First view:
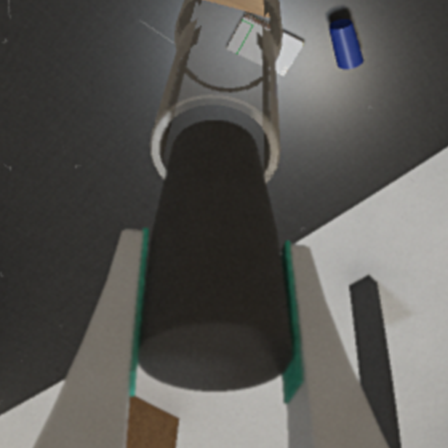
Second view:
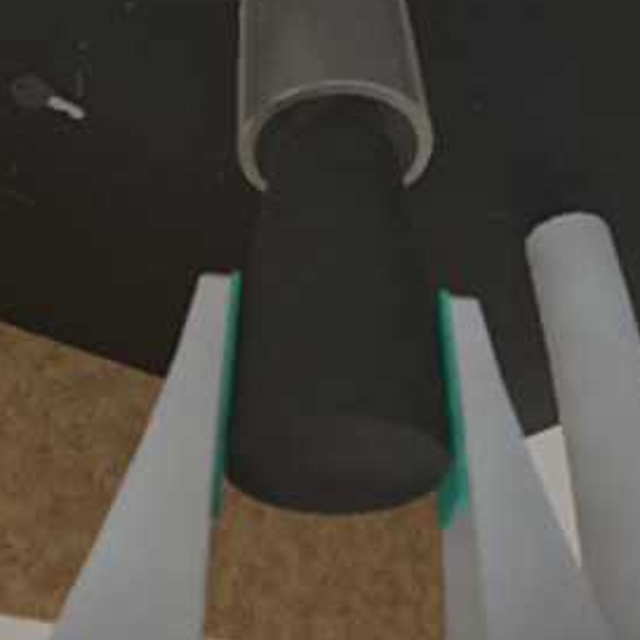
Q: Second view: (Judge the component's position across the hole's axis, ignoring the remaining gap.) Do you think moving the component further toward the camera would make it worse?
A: No

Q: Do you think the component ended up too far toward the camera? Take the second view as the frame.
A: No

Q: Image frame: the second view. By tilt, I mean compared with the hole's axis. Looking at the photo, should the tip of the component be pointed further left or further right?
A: It should be pointed further left.

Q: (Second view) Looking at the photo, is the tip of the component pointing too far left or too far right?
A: It's pointing too far right.

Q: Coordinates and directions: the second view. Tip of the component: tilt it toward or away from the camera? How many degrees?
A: Toward, 7°

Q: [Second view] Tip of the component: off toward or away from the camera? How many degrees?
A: Away, 7°

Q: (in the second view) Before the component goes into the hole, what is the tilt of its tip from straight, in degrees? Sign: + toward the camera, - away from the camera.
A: -7°
